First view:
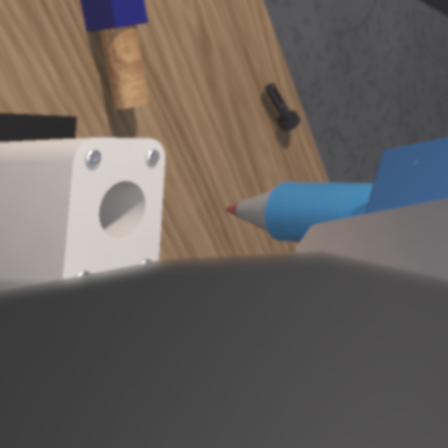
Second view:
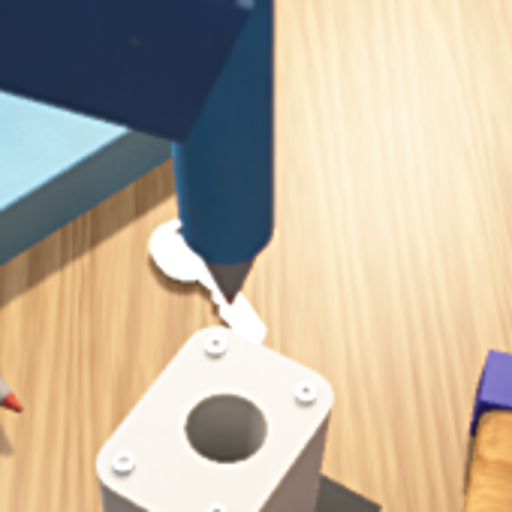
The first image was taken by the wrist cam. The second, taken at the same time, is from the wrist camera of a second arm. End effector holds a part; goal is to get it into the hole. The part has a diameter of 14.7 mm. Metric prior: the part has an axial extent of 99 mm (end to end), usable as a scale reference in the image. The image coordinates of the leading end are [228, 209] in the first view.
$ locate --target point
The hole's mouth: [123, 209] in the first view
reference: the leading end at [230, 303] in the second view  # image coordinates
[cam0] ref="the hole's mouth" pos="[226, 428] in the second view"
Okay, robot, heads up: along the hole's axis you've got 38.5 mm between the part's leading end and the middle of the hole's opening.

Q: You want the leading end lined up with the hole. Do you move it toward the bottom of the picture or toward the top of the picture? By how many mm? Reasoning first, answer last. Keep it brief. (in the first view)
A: Leading end at [228, 209], hole at [123, 209]
Gap along the axis ≈ 38.5 mm
Pushed straight in, it lands at [122, 208]
Its miss has a component of 0.0 px toward the top of the picture
Scale that way ≈ 3.6 px/mm
Offset = 0.0 / 3.6 = 0.0 mm
Answer: 0.0 mm
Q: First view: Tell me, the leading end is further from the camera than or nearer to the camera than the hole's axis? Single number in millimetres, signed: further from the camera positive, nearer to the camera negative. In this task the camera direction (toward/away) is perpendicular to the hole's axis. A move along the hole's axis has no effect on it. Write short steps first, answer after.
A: The first view: leading end at [228, 209], hole at [123, 209]
The second view: leading end at [230, 303], hole at [226, 428]
Let g be the gap along the axis, d the offset away from the first view's camera, and s the offset downward in the first view
s ≈ 0.0 mm
In the first view it looks 25.4 mm out along the axis: 0.66 g + 0.75 d = 25.4
In the second view it looks 20.6 mm out along the axis: 0.53 g - 0.49 d - 0.69 s = 20.6
Solving: g = 38.7 mm, d = -0.2 mm
Answer: -0.2
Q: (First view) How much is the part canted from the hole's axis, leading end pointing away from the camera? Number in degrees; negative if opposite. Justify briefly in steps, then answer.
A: Leading end at [228, 209]
30 mm back along its center line: [319, 212]
If it were straight, that would be at [323, 209]
The difference has a component of 3.1 px nearer to the camera
At about 2.25 px/mm, that's 3.1 / 2.25 = 1.4 mm
Its tail end leans asin(1.4 / 30) = 3° that way, so its leading end points further from the camera
Answer: 3
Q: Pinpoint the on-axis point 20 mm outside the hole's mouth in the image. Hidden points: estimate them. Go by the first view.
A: [176, 209]
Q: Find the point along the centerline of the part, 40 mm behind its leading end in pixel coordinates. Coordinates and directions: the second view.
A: [222, 127]
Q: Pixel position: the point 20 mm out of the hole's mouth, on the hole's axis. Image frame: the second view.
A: [228, 368]
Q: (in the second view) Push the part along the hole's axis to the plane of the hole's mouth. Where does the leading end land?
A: [225, 427]
